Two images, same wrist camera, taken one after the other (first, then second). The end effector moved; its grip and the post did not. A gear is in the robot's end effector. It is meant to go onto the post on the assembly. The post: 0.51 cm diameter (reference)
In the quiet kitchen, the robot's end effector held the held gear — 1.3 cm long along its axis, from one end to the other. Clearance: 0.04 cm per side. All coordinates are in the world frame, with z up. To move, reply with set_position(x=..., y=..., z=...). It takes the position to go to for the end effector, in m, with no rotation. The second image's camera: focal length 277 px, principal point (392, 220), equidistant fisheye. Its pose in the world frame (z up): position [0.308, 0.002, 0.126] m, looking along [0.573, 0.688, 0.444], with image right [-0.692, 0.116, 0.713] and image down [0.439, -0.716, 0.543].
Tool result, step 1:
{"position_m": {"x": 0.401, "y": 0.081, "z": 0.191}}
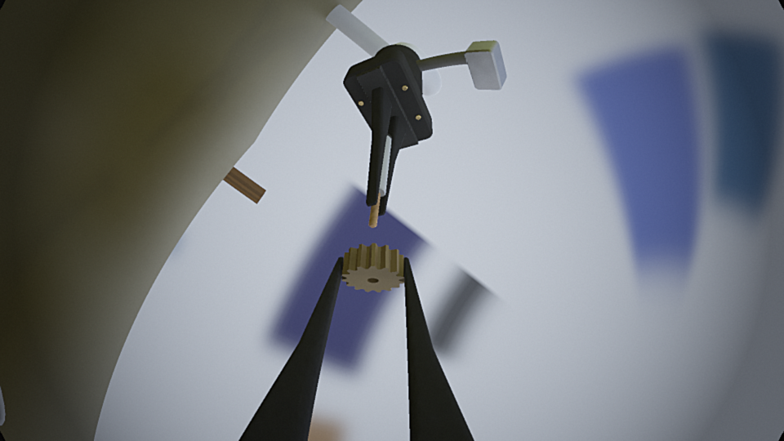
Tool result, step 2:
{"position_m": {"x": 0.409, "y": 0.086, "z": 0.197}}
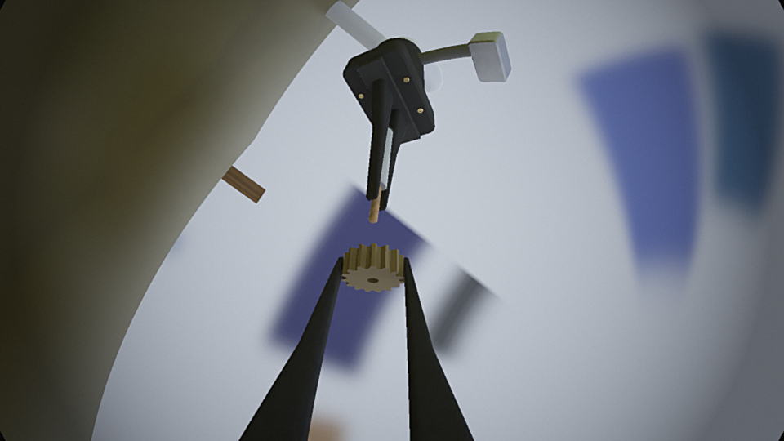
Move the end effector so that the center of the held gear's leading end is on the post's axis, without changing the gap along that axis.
set_position(x=0.410, y=0.086, z=0.194)
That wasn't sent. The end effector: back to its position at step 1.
set_position(x=0.401, y=0.081, z=0.191)
